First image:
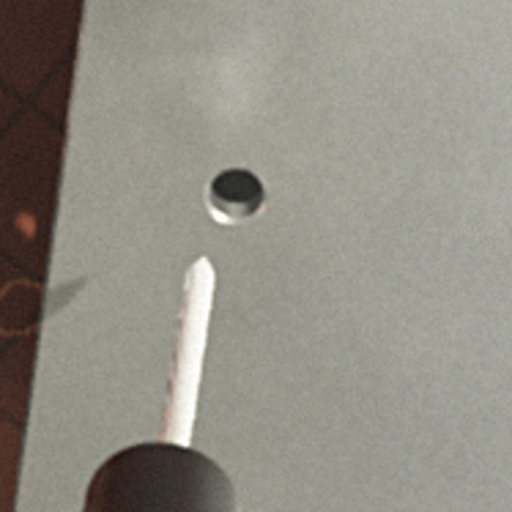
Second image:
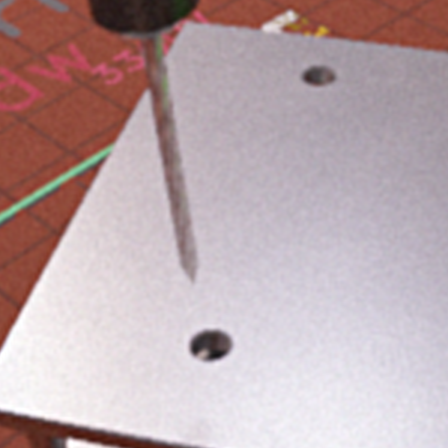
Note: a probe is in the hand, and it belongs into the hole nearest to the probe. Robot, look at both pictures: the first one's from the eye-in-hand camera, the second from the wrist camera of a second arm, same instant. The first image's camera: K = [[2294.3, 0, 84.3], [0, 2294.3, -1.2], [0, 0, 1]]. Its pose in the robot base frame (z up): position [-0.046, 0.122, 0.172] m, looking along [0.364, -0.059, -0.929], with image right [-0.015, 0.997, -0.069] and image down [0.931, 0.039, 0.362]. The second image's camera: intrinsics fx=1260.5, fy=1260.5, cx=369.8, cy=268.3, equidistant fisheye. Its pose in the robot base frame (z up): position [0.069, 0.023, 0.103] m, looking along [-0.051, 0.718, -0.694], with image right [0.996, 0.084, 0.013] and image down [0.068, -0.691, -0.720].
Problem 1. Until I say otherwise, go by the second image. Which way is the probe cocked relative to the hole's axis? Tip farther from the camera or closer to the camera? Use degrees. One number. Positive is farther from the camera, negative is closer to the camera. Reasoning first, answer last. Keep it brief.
Tip at [193, 283]
30 mm back along its center line: [156, 72]
If it were straight, that would be at [168, 63]
The difference has a component of 7.2 px closer to the camera
At about 5.81 px/mm, that's 7.2 / 5.81 = 1.2 mm
Its rear end leans asin(1.2 / 30) = 2° that way, so its tip points farther from the camera
Answer: 2
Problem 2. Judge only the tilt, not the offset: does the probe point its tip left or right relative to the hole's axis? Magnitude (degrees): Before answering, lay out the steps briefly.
Tip at [193, 283]
30 mm back along its center line: [156, 72]
If it were straight, that would be at [168, 63]
The difference has a component of 13.2 px left
At about 10.3 px/mm, that's 13.2 / 10.3 = 1.3 mm
Its rear end leans asin(1.3 / 30) = 2° that way, so its tip points right
Answer: right, 2°
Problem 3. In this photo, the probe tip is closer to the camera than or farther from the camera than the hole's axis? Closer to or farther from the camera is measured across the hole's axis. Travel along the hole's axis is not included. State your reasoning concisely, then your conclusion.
The second image: tip at [193, 283], hole at [210, 345]
The first image: tip at [203, 258], hole at [236, 195]
Let g be the gap along the axis, d the offset away from the second image's camera, and s the offset to the right in the second image
s ≈ -1.2 mm
In the second image it looks 7.1 mm out along the axis: 0.68 g + 0.73 d = 7.1
In the first image it looks -2.6 mm across the axis (right is positive): 0.97 d + 0.24 s = -2.6
Solving: g = 13.0 mm, d = -2.4 mm
Answer: closer
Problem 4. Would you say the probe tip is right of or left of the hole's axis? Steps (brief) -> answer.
Tip at [193, 283], hole at [210, 345]
Gap along the axis ≈ 13.1 mm
Pushed straight in, it lands at [202, 360]
Its miss has a component of 10.0 px left
Scale that way ≈ 8.25 px/mm
Offset = 10.0 / 8.25 = 1.2 mm
Answer: left
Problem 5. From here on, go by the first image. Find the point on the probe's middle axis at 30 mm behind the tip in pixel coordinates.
[172, 445]
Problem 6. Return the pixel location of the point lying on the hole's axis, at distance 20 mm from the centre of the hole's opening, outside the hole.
[234, 306]
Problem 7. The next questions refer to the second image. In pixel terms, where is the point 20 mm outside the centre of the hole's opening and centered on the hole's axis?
[197, 222]
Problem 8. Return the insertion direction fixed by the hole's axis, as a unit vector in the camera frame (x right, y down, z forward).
[-0.01, 0.72, 0.69]
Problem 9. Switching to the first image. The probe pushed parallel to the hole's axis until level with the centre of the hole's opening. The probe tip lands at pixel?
[206, 188]
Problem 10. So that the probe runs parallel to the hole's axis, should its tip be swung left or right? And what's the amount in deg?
left, 3°
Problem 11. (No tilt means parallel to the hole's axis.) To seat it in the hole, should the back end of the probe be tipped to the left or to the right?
right
